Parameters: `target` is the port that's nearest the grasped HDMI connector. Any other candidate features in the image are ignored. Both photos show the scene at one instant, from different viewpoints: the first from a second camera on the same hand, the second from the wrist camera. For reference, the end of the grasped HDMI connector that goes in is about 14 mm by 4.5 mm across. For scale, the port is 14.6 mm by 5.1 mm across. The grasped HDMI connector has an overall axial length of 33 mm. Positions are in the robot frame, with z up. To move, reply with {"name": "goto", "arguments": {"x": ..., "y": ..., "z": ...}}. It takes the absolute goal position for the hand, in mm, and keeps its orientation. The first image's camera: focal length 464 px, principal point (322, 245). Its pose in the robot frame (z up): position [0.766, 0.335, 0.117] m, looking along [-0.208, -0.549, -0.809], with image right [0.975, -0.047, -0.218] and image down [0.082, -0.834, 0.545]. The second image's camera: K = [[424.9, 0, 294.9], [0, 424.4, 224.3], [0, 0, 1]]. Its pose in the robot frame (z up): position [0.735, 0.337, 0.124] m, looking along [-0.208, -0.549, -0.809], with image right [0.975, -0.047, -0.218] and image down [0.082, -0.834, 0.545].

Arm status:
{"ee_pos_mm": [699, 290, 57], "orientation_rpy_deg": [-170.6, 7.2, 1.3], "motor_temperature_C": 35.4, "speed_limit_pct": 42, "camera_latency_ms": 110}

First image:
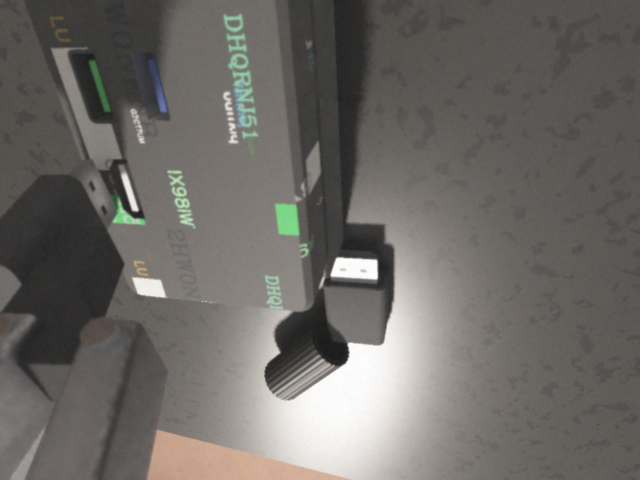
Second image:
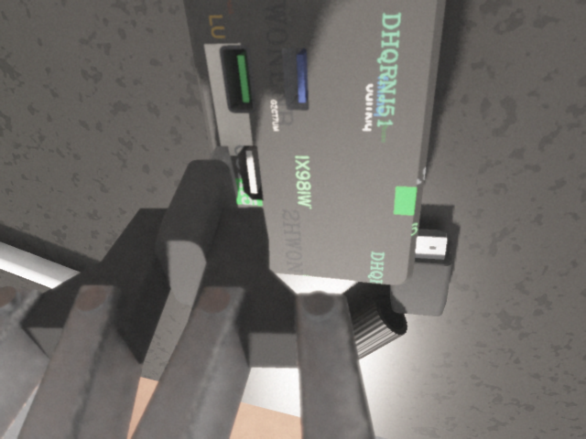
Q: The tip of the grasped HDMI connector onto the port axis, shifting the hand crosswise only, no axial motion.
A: {"name": "goto", "arguments": {"x": 705, "y": 289, "z": 57}}

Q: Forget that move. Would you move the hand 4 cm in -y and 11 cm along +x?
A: {"name": "goto", "arguments": {"x": 809, "y": 250, "z": 57}}
